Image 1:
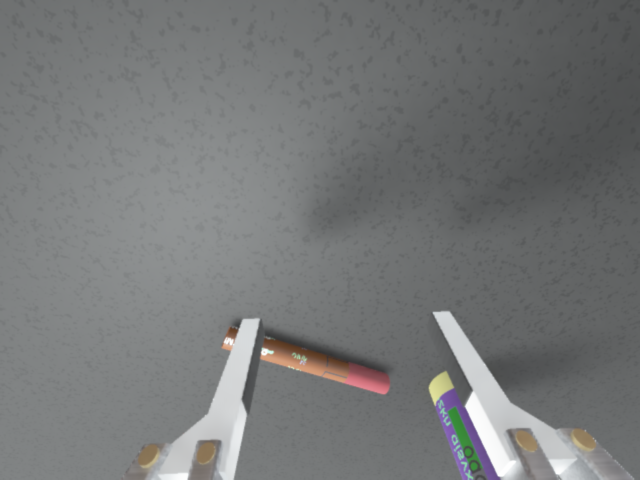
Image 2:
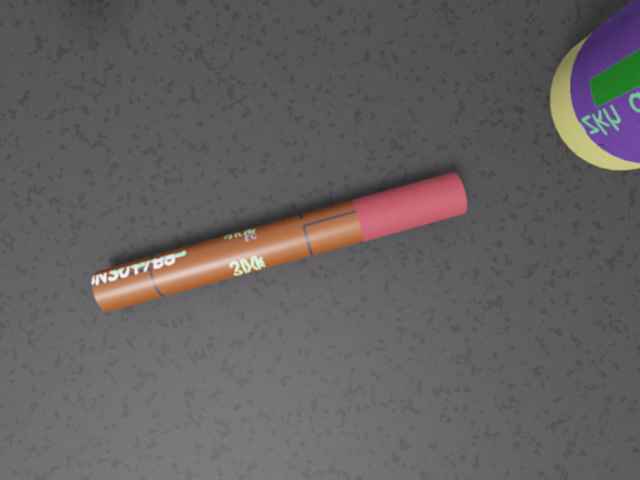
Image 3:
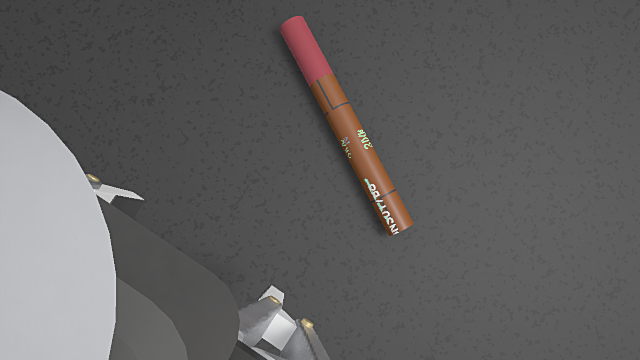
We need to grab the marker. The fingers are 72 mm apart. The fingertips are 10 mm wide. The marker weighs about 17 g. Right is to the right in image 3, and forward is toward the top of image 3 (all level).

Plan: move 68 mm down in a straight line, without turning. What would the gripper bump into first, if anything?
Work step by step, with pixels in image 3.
Path of the gripper's tip: [201, 251] to [228, 246]
Height above the table: 57 mm to -11 mm
After 57 mm, a finger hits the table at [169, 220].
Answer: The table
